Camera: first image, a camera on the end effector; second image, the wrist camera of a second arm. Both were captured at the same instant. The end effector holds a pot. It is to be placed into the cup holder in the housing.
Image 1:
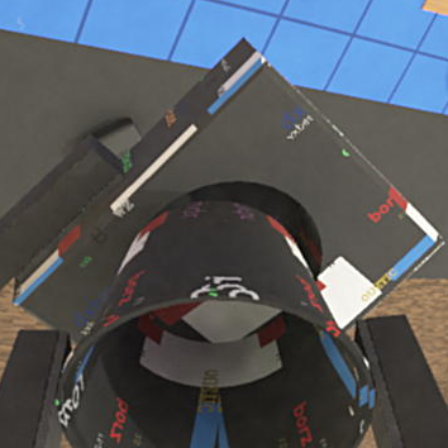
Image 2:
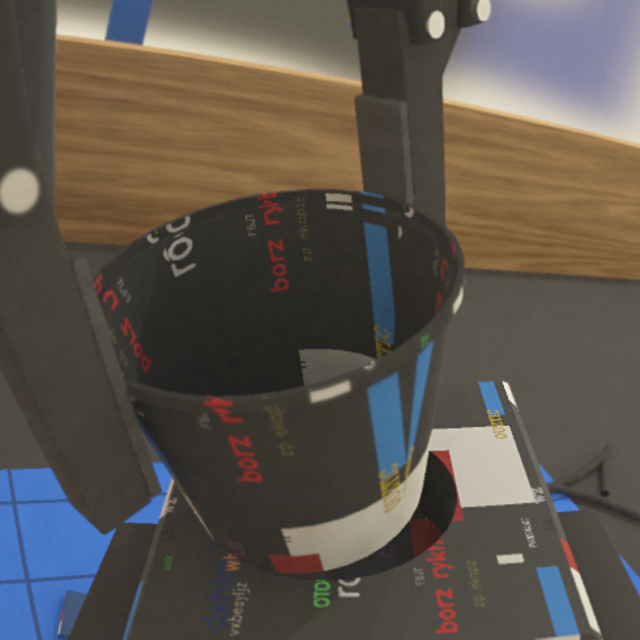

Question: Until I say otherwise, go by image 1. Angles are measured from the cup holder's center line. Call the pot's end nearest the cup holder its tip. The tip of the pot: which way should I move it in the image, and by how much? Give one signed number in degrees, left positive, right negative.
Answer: 10°
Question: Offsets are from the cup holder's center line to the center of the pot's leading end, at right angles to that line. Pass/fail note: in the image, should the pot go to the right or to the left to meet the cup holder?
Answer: To the right
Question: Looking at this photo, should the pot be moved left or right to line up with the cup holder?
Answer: It should be moved right.
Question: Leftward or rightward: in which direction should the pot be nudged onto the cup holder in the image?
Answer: Rightward
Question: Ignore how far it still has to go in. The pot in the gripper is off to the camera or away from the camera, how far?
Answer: To the camera, 2.4 mm.
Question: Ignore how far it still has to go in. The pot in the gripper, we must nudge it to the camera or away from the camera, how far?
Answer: Away from the camera, 2.4 mm.
